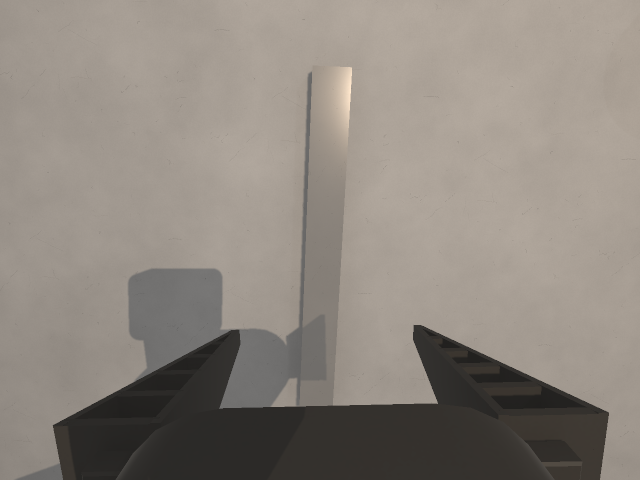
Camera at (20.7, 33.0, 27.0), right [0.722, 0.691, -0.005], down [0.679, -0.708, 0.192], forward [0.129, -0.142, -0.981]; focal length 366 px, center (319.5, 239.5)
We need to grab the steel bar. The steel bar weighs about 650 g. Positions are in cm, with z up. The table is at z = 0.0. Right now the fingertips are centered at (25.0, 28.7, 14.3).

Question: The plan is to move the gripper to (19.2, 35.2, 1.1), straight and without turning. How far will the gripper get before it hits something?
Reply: All the way

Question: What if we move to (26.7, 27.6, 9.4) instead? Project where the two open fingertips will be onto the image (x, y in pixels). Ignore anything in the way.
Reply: (270, 329) and (395, 326)

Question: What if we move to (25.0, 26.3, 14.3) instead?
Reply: (198, 378) and (367, 374)

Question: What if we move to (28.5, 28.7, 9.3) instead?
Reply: (310, 337) and (435, 333)
